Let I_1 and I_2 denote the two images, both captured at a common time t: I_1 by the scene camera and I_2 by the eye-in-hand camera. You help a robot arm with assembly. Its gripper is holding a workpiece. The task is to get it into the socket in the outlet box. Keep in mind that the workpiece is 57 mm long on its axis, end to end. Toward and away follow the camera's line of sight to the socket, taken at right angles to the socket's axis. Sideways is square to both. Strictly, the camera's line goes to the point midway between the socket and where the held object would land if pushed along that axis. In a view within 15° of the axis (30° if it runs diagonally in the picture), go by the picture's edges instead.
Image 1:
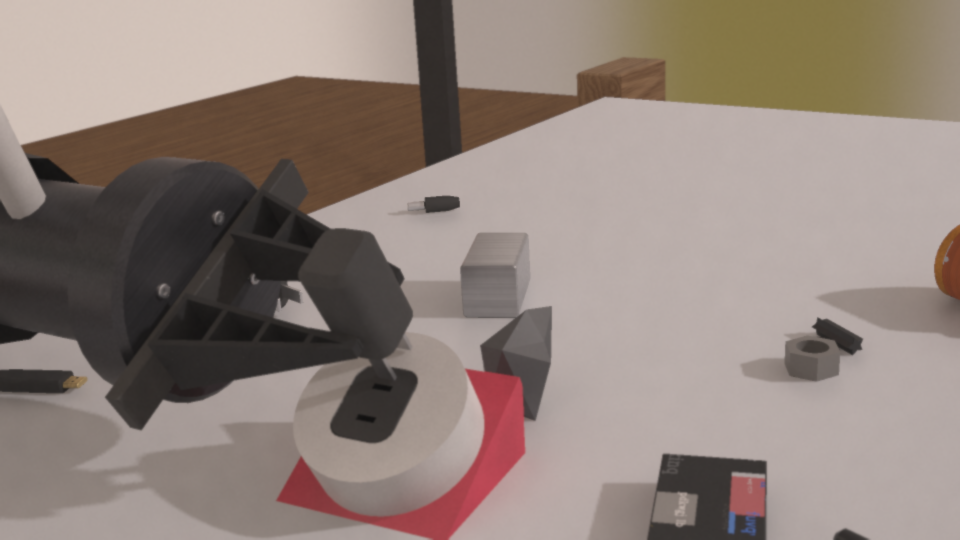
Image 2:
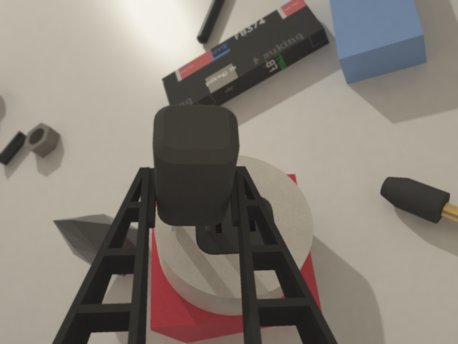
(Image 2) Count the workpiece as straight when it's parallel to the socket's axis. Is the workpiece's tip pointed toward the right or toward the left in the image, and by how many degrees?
Toward the left, 2°
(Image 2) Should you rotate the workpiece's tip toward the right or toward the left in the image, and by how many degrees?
Toward the right, 2°
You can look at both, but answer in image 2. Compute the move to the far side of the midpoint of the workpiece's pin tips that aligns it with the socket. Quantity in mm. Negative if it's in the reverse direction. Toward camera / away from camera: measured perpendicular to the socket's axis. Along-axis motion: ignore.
1
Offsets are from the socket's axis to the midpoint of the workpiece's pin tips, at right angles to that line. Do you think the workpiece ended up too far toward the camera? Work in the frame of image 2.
Yes
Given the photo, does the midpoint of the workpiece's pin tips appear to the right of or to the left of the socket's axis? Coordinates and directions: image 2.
left
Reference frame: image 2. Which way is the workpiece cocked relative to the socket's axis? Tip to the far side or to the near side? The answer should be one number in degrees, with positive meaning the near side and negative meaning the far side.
0
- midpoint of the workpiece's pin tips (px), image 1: [396, 362]
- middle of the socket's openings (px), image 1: [374, 402]
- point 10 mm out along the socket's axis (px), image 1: [363, 384]
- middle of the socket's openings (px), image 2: [235, 223]
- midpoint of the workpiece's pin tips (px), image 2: [190, 223]
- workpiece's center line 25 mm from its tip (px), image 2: [192, 188]
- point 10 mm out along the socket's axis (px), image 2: [237, 211]
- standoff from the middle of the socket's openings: 0 mm
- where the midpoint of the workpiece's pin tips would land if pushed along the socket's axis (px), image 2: [190, 224]
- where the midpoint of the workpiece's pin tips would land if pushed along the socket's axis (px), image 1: [396, 363]
